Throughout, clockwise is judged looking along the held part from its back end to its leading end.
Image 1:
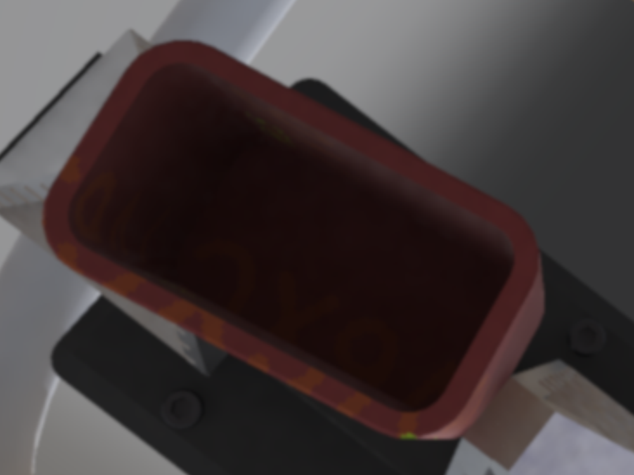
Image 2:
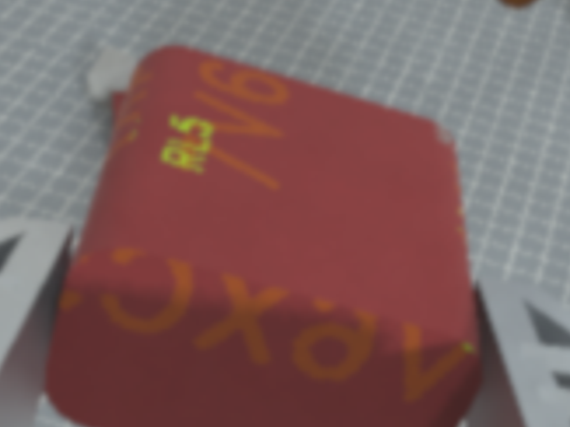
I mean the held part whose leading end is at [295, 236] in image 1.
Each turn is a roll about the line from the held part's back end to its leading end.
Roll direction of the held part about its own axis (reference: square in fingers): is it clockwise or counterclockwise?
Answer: clockwise
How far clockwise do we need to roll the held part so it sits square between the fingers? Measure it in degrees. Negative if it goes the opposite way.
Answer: -9
